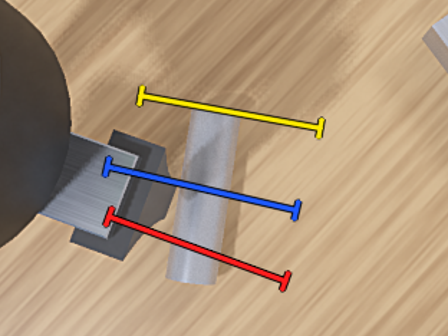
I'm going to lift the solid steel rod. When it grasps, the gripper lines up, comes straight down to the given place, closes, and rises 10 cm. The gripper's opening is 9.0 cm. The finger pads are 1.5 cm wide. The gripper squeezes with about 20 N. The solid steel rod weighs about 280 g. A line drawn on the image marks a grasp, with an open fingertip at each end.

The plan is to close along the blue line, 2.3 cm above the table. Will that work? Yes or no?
No
